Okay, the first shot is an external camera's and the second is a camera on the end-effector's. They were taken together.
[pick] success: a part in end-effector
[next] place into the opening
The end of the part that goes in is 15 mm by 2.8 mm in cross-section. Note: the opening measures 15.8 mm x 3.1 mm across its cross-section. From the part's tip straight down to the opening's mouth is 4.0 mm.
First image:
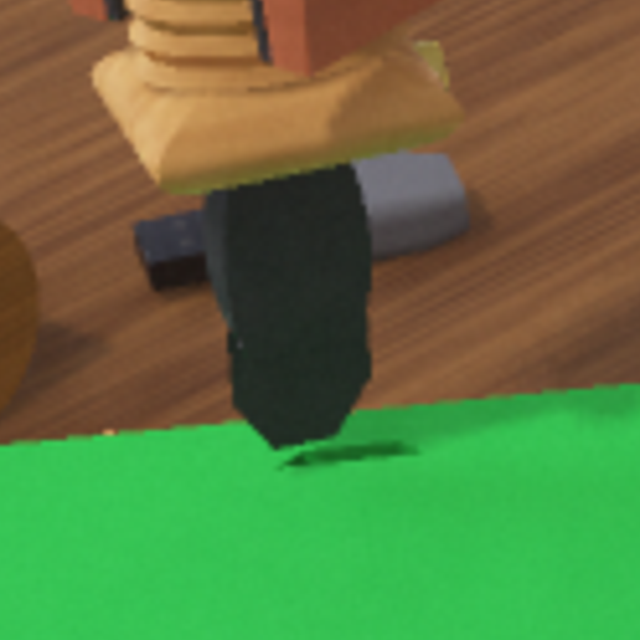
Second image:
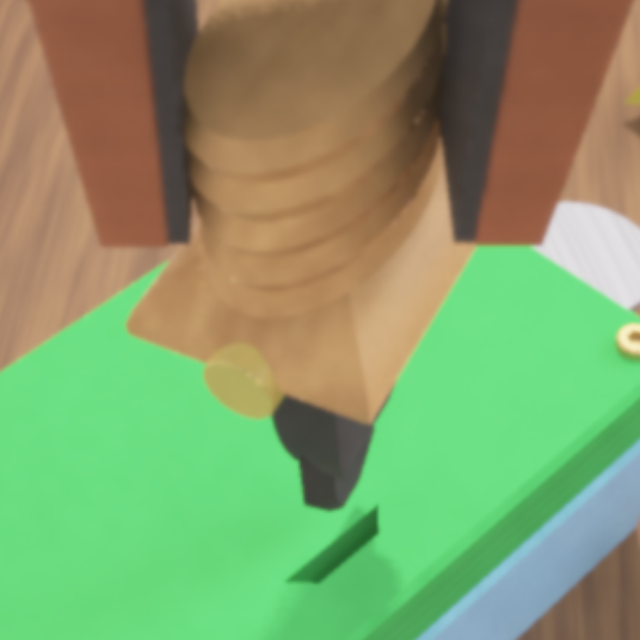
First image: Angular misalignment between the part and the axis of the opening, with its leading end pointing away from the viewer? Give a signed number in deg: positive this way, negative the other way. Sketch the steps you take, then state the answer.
If it were straight, the part would be seen about 60° from end-on
It's seen about 59° from end-on
Its top leans 60 - 59 = 1° toward the viewer, so its leading end points away from the viewer
Answer: 1

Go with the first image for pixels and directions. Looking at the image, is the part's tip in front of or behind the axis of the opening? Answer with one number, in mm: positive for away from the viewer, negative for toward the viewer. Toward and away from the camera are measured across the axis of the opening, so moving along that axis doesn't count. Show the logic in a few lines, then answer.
The first image: leading end at (303, 441), opening at (351, 453)
The second image: leading end at (347, 492), opening at (340, 550)
Let g be the gap along the axis, d the offset away from the first image's camera, and s the offset to the right in the first image
s ≈ -4.8 mm
In the first image it looks 1.9 mm out along the axis: 0.87 g + 0.5 d = 1.9
In the second image it looks 6.9 mm out along the axis: 0.53 g - 0.54 d - 0.65 s = 6.9
Solving: g = 4.0 mm, d = -3.1 mm
Answer: -3.1

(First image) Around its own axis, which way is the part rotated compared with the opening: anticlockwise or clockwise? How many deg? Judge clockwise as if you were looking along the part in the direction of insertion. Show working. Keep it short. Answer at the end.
Across its leading end, its midline runs from (273, 447) to (332, 434)
Matched to the opening, that would run from (272, 442) to (334, 439)
So it's rolled about 19° anticlockwise
Answer: anticlockwise, 19 degrees

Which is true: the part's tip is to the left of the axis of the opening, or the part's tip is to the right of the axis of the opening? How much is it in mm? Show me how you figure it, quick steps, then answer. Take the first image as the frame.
Leading end at (303, 441), opening at (351, 453)
Gap along the axis ≈ 4.0 mm
Pushed straight in, it lands at (307, 474)
Its miss has a component of 46.2 px to the left
Scale that way ≈ 9.62 px/mm
Offset = 46.2 / 9.62 = 4.8 mm
Answer: left, 4.8 mm

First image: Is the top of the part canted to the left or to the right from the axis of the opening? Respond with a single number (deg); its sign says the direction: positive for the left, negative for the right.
-3
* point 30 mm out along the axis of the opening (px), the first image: (316, 201)
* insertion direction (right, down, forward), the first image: [0.13, 0.91, 0.40]
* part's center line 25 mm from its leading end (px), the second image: (337, 357)
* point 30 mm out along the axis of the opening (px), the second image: (343, 388)
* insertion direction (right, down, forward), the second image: [0.04, 0.54, 0.84]
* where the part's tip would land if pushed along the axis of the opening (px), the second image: (346, 511)
